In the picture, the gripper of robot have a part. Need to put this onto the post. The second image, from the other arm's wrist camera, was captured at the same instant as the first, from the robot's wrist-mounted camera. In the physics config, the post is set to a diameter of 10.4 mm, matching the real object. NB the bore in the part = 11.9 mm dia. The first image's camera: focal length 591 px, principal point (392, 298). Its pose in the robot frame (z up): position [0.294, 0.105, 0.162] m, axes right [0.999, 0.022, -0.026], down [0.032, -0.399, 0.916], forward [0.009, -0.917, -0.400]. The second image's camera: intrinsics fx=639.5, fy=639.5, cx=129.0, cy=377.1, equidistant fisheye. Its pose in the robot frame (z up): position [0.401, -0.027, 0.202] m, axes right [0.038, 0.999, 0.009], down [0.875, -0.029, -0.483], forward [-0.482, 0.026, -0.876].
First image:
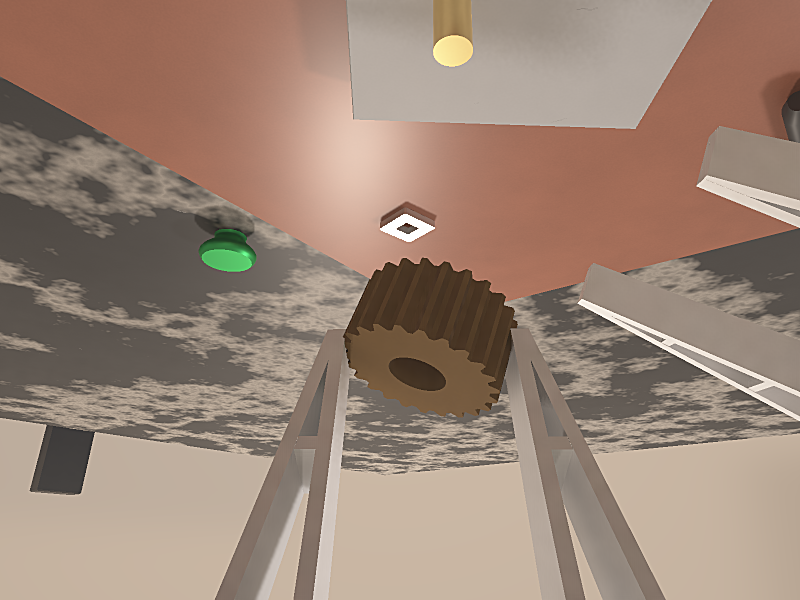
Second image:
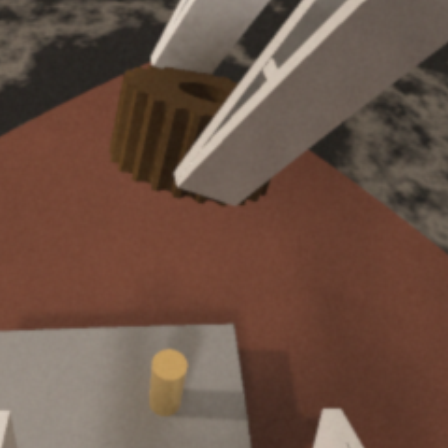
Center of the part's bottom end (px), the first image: (440, 310)
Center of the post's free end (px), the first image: (453, 51)
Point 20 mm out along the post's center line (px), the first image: (454, 112)
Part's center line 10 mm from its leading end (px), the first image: (426, 348)
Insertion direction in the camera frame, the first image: [0.03, -0.92, 0.40]
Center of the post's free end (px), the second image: (169, 364)
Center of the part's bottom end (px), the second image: (189, 166)
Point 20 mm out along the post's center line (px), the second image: (174, 326)
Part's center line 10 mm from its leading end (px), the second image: (200, 121)
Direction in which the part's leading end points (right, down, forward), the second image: [-0.18, 0.72, 0.66]
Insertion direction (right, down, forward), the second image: [-0.01, 0.48, 0.88]
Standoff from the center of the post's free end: 73 mm
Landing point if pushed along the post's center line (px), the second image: (168, 353)
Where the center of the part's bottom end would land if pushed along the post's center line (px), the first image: (438, 51)
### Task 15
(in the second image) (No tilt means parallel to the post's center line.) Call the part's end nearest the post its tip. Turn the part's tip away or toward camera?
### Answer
away
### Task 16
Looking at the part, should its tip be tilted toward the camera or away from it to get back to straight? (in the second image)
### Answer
away
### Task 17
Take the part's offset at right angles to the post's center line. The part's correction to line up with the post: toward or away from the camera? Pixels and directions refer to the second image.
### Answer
Toward
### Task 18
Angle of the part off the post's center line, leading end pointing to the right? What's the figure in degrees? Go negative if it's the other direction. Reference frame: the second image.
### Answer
-8
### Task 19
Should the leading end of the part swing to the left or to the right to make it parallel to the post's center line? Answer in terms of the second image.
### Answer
Right
